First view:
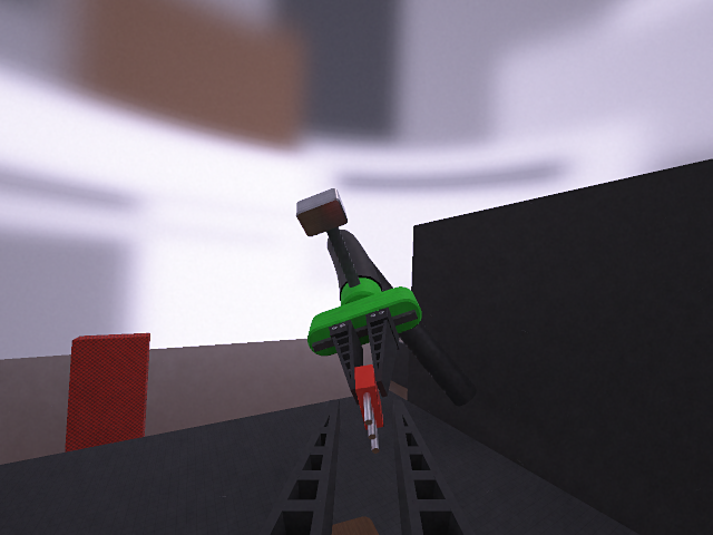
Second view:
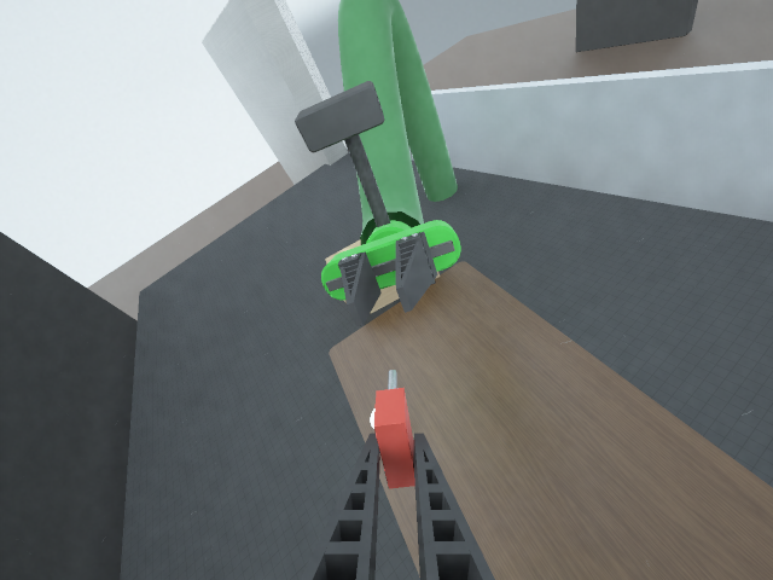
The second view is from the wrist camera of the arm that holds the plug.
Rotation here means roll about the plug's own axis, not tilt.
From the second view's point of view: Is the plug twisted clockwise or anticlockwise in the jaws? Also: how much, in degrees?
anticlockwise, 9°
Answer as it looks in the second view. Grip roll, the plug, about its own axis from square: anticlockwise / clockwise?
anticlockwise
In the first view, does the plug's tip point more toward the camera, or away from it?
toward
